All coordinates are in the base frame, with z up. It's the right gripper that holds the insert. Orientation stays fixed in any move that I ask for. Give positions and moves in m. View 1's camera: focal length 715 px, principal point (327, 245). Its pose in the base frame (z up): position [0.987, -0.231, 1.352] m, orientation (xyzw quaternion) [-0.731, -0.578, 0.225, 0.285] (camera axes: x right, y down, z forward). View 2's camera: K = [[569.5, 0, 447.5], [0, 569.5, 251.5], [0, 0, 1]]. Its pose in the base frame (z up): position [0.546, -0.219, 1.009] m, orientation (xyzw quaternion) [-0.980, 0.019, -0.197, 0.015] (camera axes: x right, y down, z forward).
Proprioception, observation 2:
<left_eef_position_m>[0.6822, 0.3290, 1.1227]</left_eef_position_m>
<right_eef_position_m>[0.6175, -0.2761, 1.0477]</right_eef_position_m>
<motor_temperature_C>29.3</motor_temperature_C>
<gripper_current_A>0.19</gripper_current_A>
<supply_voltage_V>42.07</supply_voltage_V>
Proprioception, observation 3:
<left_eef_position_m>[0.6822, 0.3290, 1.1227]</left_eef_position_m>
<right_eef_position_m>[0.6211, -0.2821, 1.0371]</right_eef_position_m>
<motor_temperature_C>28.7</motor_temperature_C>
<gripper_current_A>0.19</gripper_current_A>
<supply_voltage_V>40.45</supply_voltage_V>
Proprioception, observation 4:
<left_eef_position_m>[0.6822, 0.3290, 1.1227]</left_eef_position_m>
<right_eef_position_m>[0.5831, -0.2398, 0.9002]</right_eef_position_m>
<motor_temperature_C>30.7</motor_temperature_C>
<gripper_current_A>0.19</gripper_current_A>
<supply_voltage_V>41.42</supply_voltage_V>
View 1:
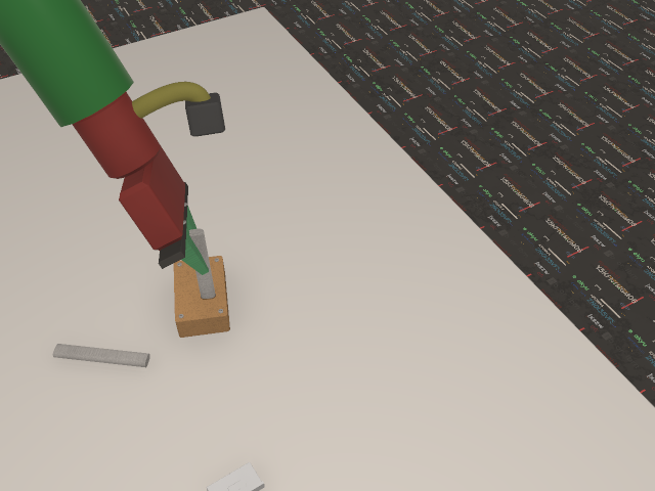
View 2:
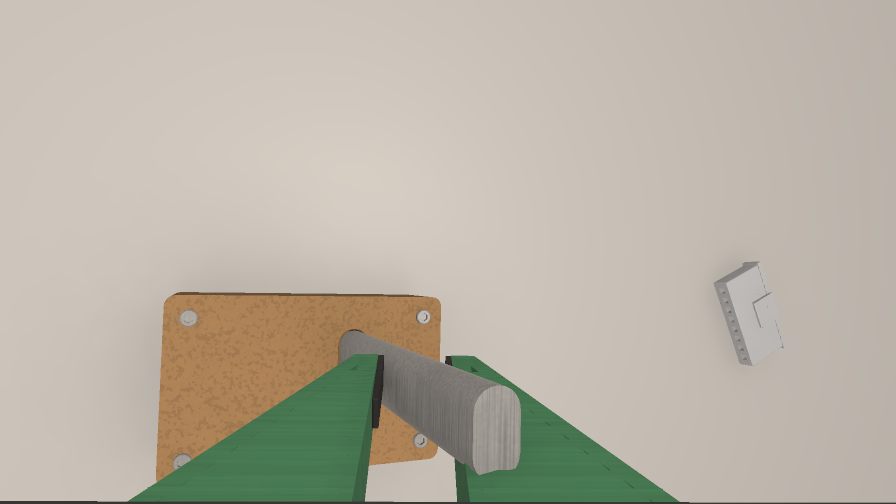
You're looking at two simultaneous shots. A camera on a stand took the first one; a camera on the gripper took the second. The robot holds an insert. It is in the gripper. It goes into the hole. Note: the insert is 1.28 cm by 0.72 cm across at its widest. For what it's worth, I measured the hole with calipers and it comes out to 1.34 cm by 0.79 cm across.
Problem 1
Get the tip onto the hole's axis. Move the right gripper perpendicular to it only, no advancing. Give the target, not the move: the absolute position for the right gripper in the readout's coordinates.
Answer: [0.5832, -0.2398, 0.9002]
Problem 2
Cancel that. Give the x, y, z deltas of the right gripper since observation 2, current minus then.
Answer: [-0.0344, 0.0363, -0.1475]
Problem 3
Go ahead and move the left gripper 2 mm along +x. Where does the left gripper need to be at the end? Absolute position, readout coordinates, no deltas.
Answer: [0.6842, 0.3290, 1.1227]
